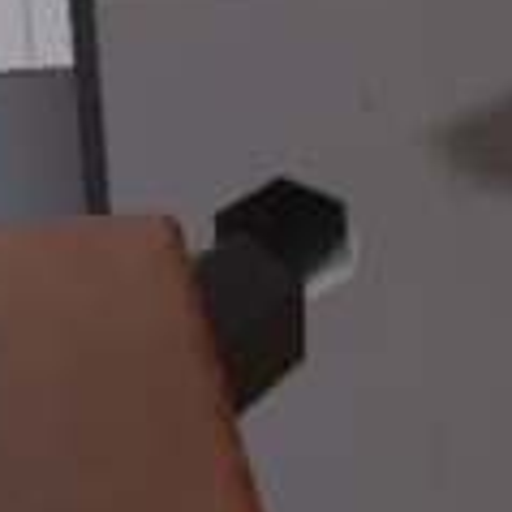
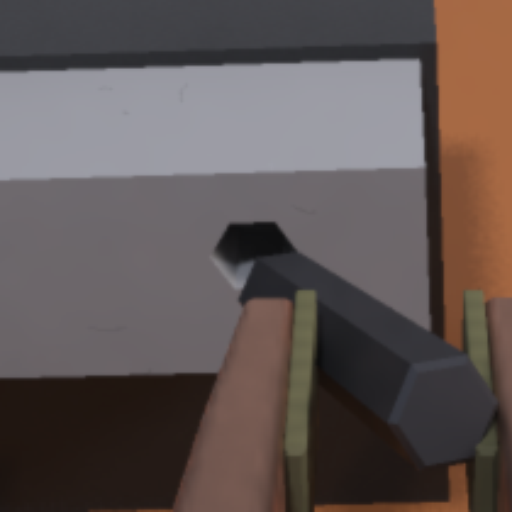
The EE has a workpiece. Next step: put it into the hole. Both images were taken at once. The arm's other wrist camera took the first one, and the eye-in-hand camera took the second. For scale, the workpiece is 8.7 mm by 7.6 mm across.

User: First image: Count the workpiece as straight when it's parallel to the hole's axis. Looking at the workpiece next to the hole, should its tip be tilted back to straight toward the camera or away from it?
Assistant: Its tip should be tilted back toward the camera.
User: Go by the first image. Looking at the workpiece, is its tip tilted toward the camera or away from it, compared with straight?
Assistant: away
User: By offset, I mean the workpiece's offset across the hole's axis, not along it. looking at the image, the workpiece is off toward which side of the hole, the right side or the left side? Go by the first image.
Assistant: the left side
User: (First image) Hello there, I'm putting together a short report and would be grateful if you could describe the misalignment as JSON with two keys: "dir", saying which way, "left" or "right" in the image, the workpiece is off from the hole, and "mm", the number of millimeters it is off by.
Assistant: {"dir": "left", "mm": 2.8}
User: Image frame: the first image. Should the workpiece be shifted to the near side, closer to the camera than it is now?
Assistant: No
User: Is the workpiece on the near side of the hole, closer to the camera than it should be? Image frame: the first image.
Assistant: Yes
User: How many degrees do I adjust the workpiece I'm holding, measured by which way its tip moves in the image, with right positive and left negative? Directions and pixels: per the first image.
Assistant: -22.7°
